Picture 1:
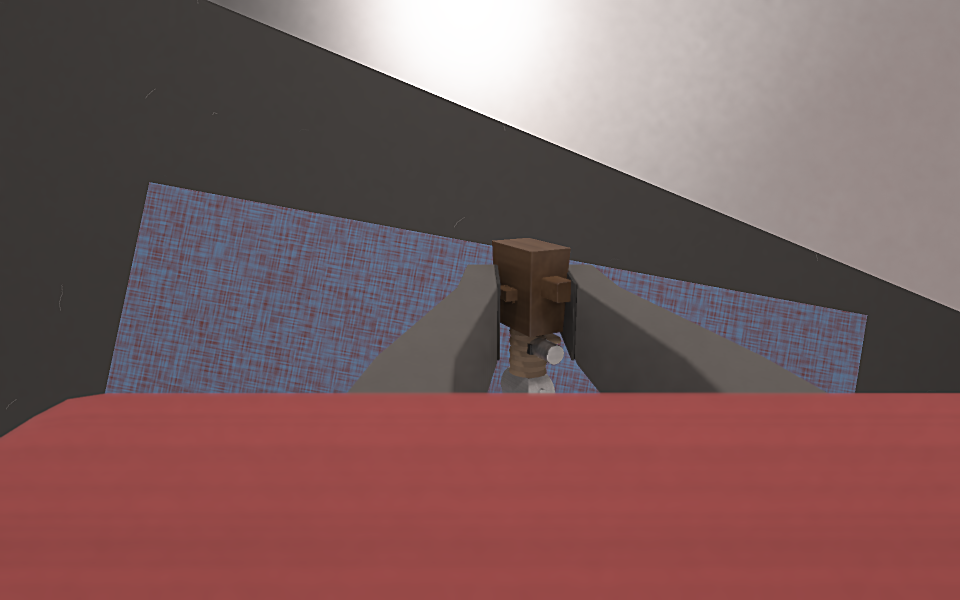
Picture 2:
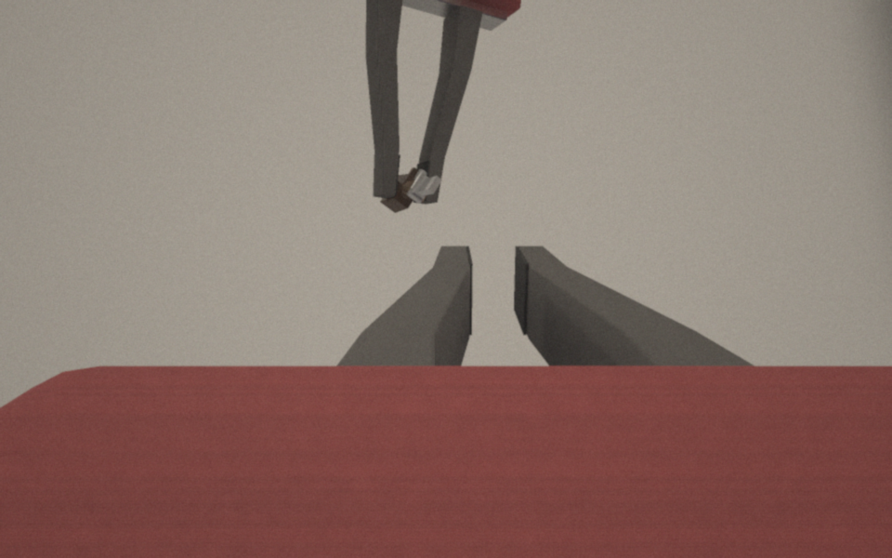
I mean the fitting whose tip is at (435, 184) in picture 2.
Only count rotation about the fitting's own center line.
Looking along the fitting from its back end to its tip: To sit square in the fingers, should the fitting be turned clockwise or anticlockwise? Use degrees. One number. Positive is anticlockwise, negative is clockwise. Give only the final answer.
-28

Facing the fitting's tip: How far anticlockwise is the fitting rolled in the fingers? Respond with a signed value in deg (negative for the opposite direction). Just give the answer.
-28

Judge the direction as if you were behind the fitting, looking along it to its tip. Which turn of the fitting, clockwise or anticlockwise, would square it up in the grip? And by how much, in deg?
28° clockwise

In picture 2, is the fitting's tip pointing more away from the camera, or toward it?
toward
